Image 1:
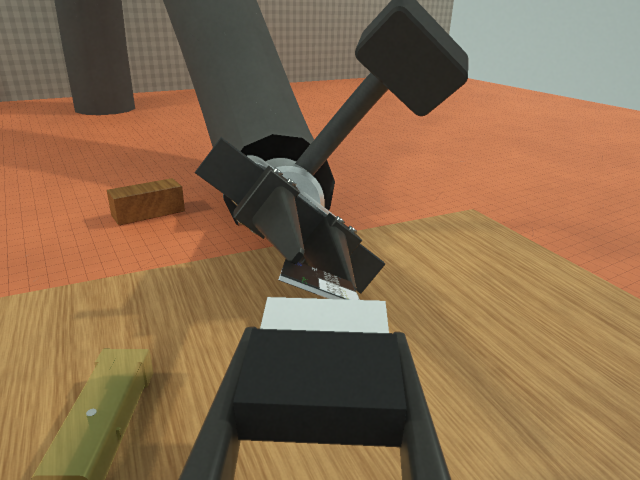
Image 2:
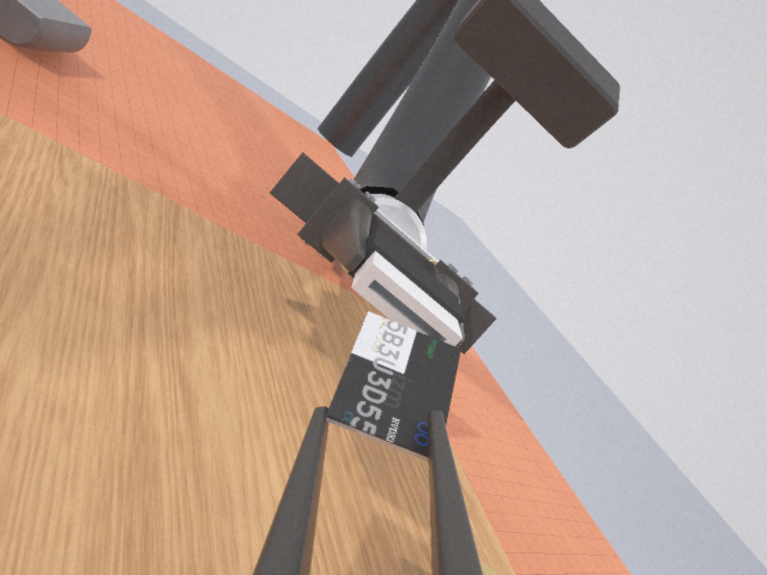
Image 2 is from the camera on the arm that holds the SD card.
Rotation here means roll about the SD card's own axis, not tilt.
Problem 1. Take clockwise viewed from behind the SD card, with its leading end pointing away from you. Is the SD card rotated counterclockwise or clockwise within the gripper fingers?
Clockwise
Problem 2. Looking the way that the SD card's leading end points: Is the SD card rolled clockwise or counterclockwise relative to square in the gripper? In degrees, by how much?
16.8° clockwise
